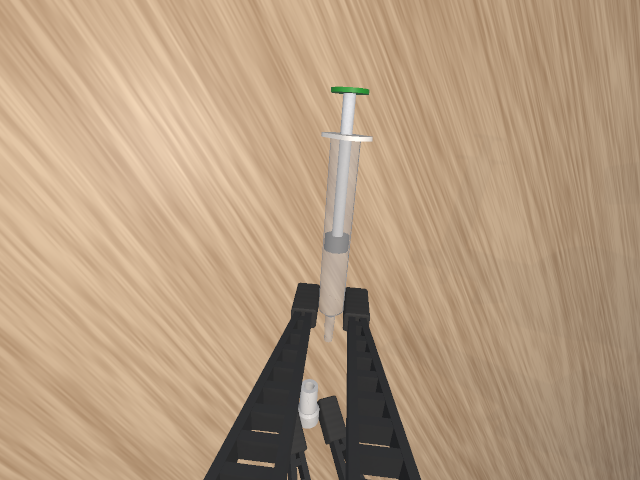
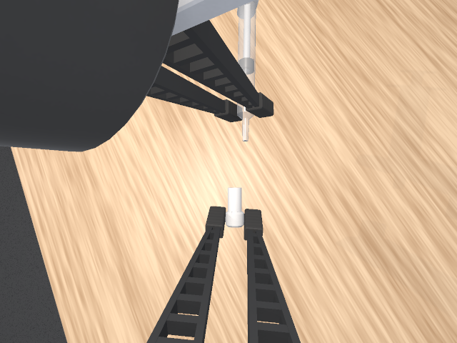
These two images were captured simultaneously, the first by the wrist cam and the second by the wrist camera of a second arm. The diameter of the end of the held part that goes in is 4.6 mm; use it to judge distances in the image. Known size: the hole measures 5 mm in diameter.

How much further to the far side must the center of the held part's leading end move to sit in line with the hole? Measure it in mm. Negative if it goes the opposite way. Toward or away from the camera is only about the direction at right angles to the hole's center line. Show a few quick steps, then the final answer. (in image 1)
Image 1: tip at (328, 339), hole at (309, 386)
Image 2: tip at (245, 140), hole at (234, 187)
Let g be the gap along the axis, d the offset away from image 1's camera, and s the offset to the right in image 1
s ≈ 7.2 mm
In image 1 it looks 19.9 mm out along the axis: 0.67 g + 0.74 d - 0.02 s = 19.9
In image 2 it looks 29.0 mm out along the axis: 1.0 g + 0.02 d - 0.01 s = 29.0
Solving: g = 29.1 mm, d = 0.8 mm
Final answer: -0.8
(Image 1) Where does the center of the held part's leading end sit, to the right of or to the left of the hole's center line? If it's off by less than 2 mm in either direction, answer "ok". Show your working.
Tip at (328, 339), hole at (309, 386)
Gap along the axis ≈ 29.1 mm
Pushed straight in, it lands at (324, 386)
Its miss has a component of 14.6 px right
Scale that way ≈ 2.02 px/mm
Offset = 14.6 / 2.02 = 7.2 mm
Final answer: right
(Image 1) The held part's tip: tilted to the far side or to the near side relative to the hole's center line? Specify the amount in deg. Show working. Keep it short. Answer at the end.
Tip at (328, 339)
50 mm back along its center line: (337, 237)
If it were straight, that would be at (336, 240)
The difference has a component of 2.2 px to the far side
At about 0.98 px/mm, that's 2.2 / 0.98 = 2.2 mm
Its rear end leans asin(2.2 / 50) = 3° that way, so its tip points to the near side
Final answer: near side, 3°
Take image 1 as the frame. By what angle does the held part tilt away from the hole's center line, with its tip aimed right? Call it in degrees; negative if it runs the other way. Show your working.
Tip at (328, 339)
50 mm back along its center line: (337, 237)
If it were straight, that would be at (336, 240)
The difference has a component of 0.4 px right
At about 2.49 px/mm, that's 0.4 / 2.49 = 0.2 mm
Its rear end leans asin(0.2 / 50) = 0° that way
Final answer: 0
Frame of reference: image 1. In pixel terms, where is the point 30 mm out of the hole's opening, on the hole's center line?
(312, 337)
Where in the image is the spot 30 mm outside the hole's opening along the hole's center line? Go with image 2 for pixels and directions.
(234, 140)
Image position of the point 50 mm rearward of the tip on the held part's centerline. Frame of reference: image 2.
(246, 63)
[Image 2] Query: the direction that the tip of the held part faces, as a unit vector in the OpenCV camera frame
[-0.02, 1.00, -0.08]
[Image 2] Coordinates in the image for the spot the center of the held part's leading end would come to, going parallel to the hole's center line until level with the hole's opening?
(245, 187)
